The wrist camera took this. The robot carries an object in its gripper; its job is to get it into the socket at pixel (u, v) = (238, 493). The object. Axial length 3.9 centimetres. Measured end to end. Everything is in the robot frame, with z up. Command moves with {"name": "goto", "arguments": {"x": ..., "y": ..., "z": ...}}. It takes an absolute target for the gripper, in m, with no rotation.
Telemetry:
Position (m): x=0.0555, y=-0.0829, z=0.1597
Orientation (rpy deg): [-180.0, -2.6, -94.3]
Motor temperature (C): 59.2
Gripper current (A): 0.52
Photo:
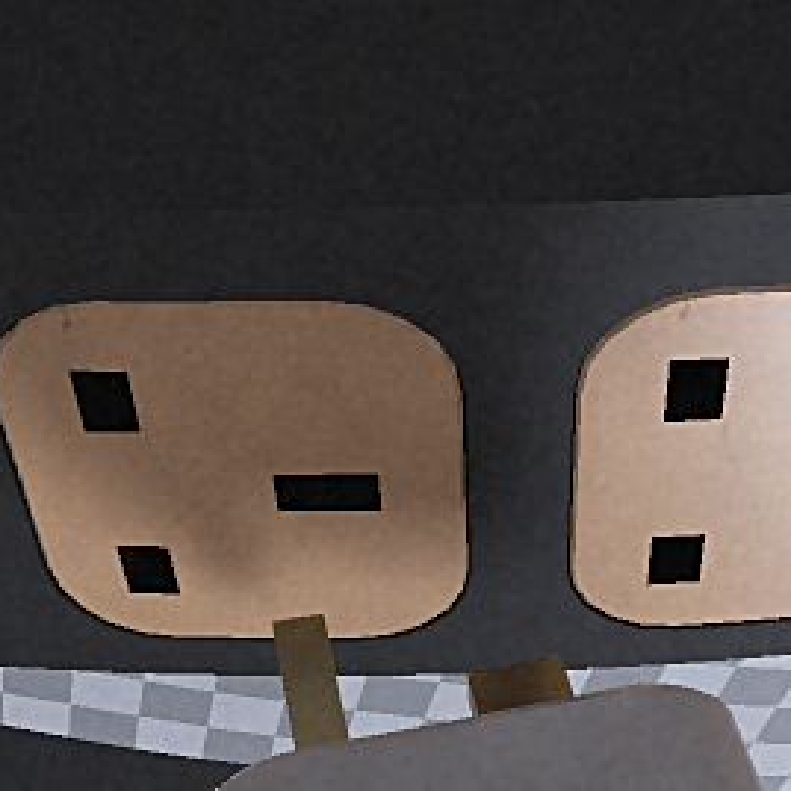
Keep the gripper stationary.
{"name": "goto", "arguments": {"x": 0.0555, "y": -0.0829, "z": 0.1597}}
